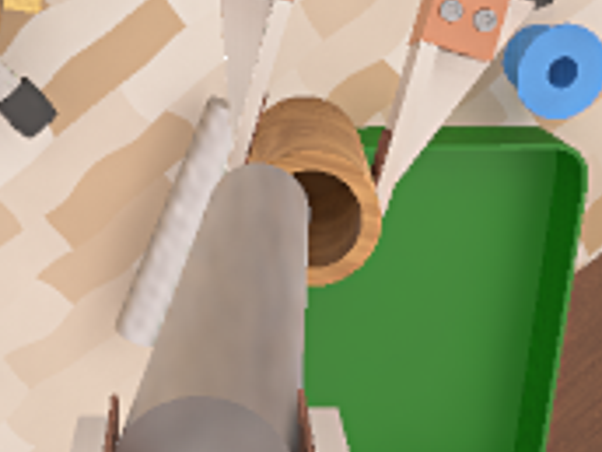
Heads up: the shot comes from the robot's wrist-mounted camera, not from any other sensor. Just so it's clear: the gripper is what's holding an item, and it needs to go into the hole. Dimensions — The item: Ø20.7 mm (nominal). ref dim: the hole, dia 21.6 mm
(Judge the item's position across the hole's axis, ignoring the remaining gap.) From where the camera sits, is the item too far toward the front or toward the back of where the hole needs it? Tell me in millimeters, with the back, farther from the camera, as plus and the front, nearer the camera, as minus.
-3.7 mm

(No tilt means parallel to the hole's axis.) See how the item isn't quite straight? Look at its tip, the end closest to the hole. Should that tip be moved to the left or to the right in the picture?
Left

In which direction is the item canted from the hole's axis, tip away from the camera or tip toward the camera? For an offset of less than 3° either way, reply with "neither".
neither
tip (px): [258, 212]
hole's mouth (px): [310, 219]
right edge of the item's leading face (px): [309, 211]
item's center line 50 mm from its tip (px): [240, 298]
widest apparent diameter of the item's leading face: 102 px
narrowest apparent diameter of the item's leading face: 97 px
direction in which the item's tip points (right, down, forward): [0.08, -0.19, 0.98]
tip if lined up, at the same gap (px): [311, 229]
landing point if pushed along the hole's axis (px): [258, 203]
